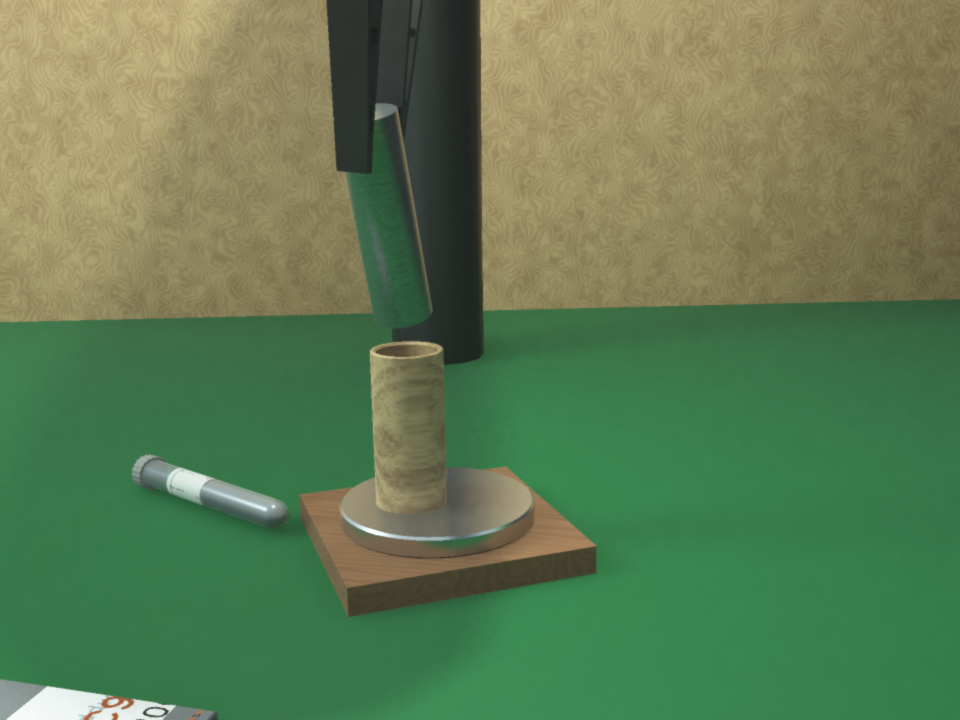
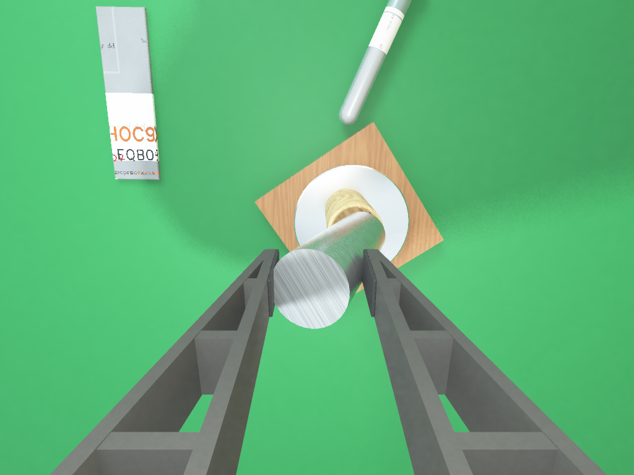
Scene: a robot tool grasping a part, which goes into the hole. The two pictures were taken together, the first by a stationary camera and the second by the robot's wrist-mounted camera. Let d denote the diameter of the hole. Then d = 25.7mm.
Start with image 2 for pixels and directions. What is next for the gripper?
Swing the part's back end 17 deg right and 3 deg down in the image, pivoting on its tip. Shift the part 0.0013 m left and 0.0014 m down in the image. Then push it straight in.
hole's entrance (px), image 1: (406,349)
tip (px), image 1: (403,314)
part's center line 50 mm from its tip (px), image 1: (381,200)
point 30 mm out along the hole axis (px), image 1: (404,277)
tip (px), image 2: (361,235)
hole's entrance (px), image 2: (355,231)
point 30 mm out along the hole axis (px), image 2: (362,246)
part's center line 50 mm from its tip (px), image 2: (337,260)
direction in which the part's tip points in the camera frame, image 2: [0.29, -0.19, 0.94]
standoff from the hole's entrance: 0.0145 m
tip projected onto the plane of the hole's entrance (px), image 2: (358,229)
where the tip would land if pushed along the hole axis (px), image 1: (404,348)
